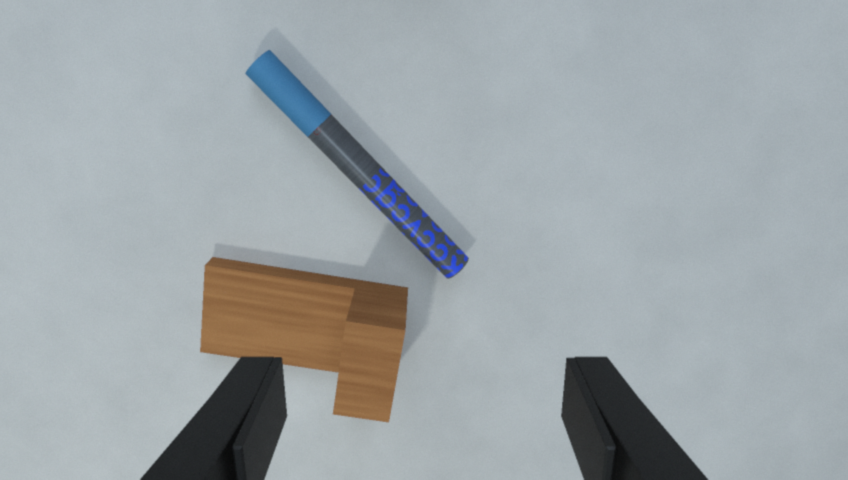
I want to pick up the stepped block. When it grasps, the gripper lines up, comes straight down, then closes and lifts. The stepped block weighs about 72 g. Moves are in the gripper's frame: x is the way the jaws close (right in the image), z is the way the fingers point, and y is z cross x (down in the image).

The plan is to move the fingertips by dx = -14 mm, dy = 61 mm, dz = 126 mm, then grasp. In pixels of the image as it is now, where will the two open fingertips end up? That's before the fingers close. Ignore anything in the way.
(321, 352) and (470, 352)

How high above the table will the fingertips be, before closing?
30 mm

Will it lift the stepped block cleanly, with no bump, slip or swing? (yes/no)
yes

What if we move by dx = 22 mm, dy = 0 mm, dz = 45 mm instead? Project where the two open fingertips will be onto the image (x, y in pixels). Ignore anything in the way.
(377, 313) and (597, 313)

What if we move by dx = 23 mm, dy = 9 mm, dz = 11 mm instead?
(374, 392) and (631, 392)

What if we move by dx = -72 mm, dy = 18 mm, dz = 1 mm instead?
(39, 439) and (305, 439)

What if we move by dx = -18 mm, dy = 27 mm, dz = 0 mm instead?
(228, 466) and (492, 466)
